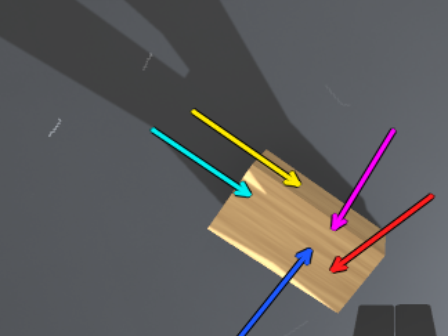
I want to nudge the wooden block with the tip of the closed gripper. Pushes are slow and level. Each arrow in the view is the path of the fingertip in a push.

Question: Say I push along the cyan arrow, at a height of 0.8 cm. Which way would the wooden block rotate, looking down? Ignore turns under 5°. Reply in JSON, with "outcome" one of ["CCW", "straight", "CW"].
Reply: {"outcome": "straight"}
